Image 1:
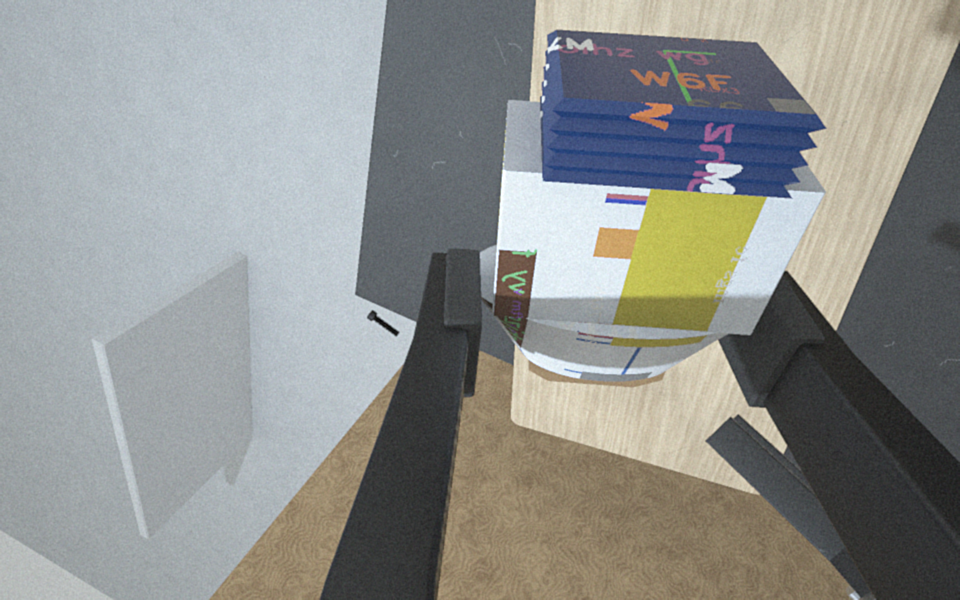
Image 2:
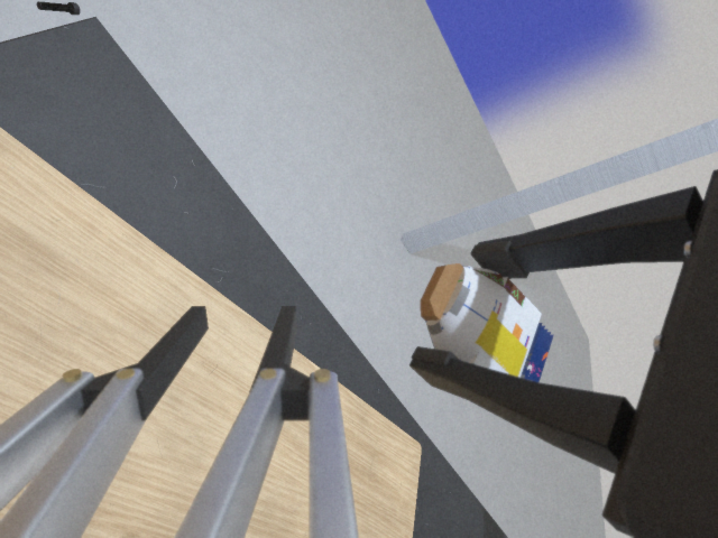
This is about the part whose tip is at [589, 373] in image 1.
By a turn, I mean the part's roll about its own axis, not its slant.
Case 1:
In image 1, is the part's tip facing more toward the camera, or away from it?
away
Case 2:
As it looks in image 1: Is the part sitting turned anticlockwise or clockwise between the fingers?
clockwise
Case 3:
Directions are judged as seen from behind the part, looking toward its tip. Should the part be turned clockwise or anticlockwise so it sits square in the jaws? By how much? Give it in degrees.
5° anticlockwise
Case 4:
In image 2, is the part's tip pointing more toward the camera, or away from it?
toward
